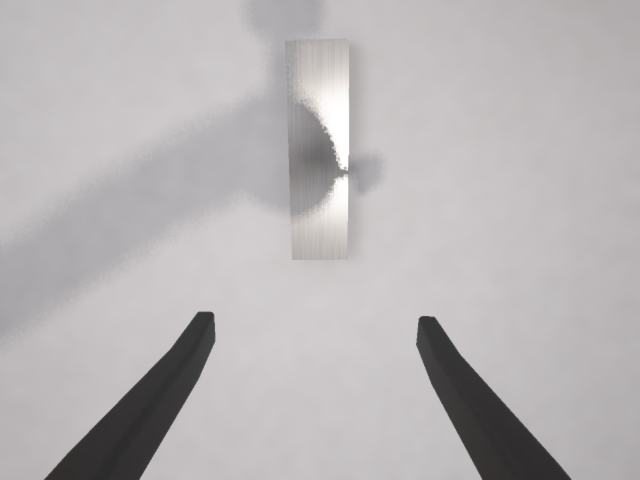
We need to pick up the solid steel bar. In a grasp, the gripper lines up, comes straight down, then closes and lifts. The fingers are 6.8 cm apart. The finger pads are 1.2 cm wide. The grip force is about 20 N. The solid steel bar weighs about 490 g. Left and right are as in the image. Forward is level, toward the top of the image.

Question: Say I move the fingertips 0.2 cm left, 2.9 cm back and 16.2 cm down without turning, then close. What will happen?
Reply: It swings in the fingers, since they grip too far from its center of mass.

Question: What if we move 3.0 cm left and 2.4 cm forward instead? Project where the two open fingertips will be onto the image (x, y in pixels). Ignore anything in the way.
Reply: (117, 260) and (329, 265)

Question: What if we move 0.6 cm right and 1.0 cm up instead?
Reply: (226, 343) and (442, 347)

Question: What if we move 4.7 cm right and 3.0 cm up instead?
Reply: (364, 380) and (611, 385)
